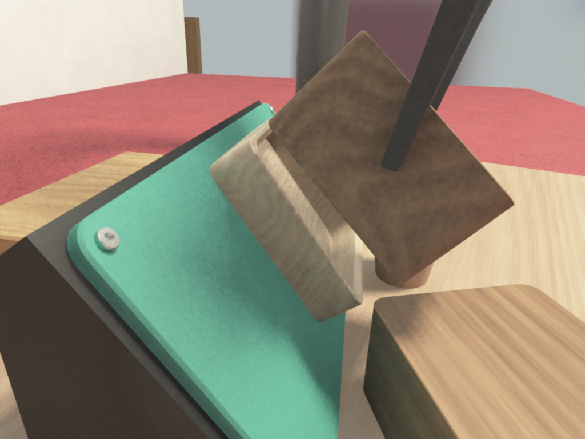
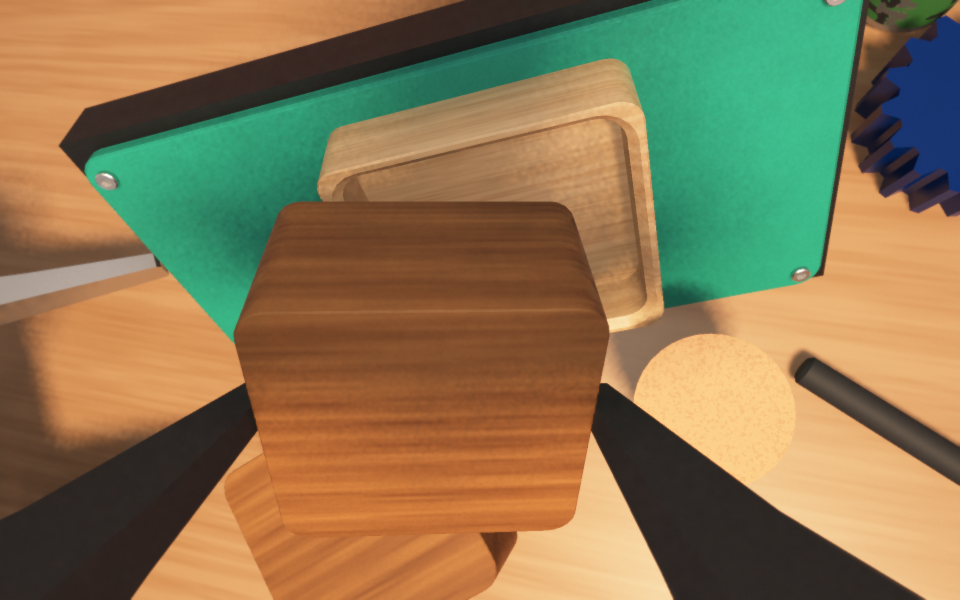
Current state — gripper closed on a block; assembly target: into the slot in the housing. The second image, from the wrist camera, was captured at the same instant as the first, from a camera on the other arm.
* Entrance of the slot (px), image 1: (319, 194)
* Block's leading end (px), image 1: (347, 194)
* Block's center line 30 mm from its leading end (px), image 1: (422, 132)
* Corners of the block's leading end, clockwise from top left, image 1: (262, 119), (313, 134), (406, 247), (401, 289)
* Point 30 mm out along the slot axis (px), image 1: (390, 153)
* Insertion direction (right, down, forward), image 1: [-0.82, 0.46, 0.34]
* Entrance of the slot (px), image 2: (508, 259)
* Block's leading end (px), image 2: (429, 319)
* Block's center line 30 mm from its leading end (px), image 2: (428, 423)
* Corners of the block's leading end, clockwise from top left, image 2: (271, 200), (577, 200), (549, 409), (311, 413)
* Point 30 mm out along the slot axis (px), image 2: (514, 368)
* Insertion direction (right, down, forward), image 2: [-0.01, -0.75, 0.67]
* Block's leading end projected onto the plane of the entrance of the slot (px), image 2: (431, 276)
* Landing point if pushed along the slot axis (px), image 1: (314, 213)
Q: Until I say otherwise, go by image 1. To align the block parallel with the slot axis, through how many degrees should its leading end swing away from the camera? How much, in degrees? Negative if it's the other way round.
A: +2
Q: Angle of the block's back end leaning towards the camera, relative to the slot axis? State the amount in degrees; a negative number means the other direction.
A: -2
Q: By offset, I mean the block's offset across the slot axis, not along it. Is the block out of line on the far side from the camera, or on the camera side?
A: On the camera side, 17.4 mm.
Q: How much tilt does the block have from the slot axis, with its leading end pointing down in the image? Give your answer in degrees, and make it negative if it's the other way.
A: +10
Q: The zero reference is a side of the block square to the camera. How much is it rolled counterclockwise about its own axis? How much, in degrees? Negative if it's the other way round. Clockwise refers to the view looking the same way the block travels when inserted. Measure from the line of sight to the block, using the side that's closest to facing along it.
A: -3
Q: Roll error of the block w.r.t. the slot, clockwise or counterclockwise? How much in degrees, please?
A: Clockwise, 17°
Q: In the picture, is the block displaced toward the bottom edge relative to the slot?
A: Yes
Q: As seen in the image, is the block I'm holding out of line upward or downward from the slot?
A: downward
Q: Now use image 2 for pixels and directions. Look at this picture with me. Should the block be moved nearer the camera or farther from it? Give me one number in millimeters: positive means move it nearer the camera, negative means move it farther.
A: +5.2 mm
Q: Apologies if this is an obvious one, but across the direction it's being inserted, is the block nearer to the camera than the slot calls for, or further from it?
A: further
